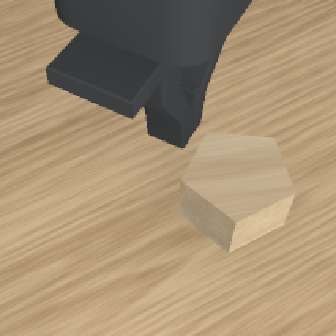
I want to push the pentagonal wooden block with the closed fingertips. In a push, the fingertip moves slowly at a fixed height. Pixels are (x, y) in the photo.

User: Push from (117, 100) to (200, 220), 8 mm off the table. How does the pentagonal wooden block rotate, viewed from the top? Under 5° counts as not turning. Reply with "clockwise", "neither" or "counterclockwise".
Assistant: counterclockwise
